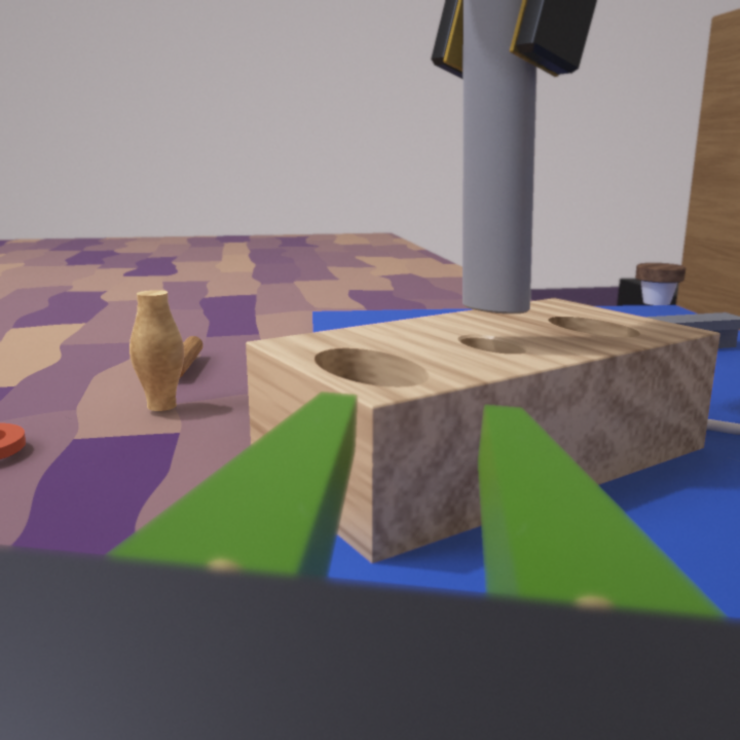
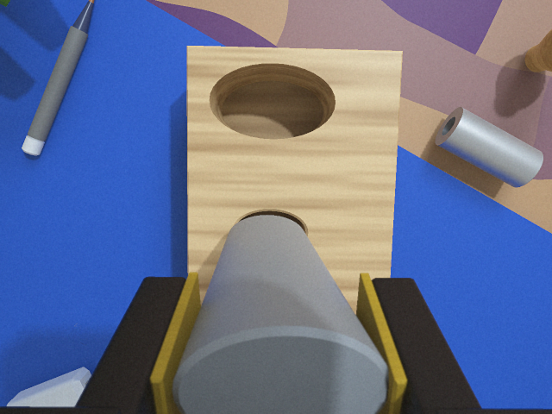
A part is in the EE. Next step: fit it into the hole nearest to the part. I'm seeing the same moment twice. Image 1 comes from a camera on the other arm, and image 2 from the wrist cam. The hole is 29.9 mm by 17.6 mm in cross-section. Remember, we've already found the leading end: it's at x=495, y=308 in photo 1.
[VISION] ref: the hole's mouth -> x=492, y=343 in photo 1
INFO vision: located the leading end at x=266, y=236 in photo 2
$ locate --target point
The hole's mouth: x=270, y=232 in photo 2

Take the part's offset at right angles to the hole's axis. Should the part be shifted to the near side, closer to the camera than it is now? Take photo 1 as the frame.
No
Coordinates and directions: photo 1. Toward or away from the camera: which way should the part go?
Away from the camera
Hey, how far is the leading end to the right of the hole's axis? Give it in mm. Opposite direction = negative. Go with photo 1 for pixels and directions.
0
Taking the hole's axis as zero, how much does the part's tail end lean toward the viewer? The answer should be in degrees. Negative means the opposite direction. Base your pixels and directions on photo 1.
-1
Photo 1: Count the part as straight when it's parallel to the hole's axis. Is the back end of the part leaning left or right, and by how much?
Left, 2°
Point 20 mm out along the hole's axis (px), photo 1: x=495, y=289
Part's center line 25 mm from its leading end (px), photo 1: x=496, y=237
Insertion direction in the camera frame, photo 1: [0.00, 0.96, 0.28]
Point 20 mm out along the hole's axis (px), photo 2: x=269, y=242
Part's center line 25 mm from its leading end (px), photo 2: x=268, y=251
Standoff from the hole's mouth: 13 mm
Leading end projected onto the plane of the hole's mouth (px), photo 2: x=267, y=230
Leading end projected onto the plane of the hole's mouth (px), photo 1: x=493, y=344
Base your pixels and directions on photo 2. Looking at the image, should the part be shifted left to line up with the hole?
No
